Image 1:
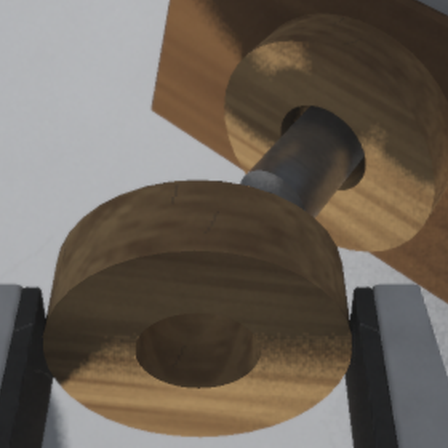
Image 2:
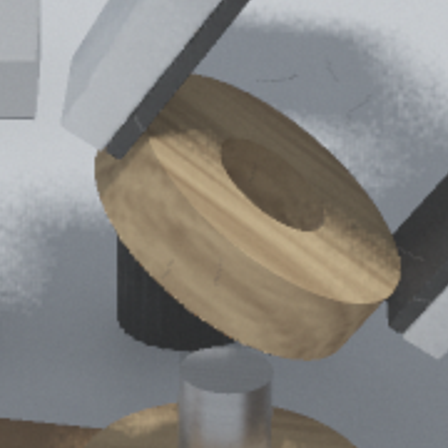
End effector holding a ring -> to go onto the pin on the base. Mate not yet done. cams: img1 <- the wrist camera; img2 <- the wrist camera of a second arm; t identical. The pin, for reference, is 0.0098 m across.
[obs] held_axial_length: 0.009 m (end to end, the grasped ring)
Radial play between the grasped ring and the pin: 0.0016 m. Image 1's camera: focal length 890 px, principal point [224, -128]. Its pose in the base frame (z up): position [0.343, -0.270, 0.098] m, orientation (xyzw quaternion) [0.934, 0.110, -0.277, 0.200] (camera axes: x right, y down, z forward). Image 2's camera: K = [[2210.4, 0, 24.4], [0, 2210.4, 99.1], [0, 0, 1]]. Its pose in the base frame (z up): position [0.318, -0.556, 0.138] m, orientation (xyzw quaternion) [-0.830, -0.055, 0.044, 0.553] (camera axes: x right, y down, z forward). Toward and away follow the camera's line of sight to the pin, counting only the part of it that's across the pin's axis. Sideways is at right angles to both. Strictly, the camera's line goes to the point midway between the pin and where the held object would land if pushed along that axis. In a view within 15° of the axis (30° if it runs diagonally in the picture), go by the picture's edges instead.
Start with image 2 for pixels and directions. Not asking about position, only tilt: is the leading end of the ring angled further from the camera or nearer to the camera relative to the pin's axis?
Further

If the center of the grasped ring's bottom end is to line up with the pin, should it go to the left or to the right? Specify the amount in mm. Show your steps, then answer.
Leading end at [222, 242], pin at [226, 369]
Gap along the axis ≈ 14.4 mm
Pushed straight on, it lands at [219, 367]
Its miss has a component of 7.2 px to the left
Scale that way ≈ 9.66 px/mm
Offset = 7.2 / 9.66 = 0.7 mm
Answer: Right, 0.7 mm

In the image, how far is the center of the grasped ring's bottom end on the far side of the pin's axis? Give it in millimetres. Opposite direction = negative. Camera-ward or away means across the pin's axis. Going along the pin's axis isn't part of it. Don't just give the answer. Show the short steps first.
Image 2: leading end at [222, 242], pin at [226, 369]
Image 1: leading end at [199, 277], pin at [272, 205]
Let g be the gap along the axis, d the offset away from image 2's camera, and s the offset to the right in image 2
s ≈ -0.7 mm
In image 2 it looks 12.8 mm out along the axis: 0.87 g + 0.49 d = 12.8
In image 1 it looks 11.1 mm out along the axis: 0.77 g - 0.58 d - 0.26 s = 11.1
Solving: g = 14.5 mm, d = 0.4 mm
Answer: 0.4
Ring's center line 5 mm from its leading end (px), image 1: [198, 319]
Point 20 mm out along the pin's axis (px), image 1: [174, 318]
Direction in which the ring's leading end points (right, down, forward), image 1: [0.00, -0.50, 0.87]
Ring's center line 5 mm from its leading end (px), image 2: [251, 208]
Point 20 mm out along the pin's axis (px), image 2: [230, 195]
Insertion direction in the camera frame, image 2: [0.01, 0.92, 0.38]
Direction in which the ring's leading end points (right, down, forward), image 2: [-0.54, 0.71, 0.45]
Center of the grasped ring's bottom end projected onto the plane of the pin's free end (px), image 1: [267, 199]

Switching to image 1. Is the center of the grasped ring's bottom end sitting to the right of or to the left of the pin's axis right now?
Left

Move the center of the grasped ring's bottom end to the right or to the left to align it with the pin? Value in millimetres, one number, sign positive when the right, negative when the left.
0.9
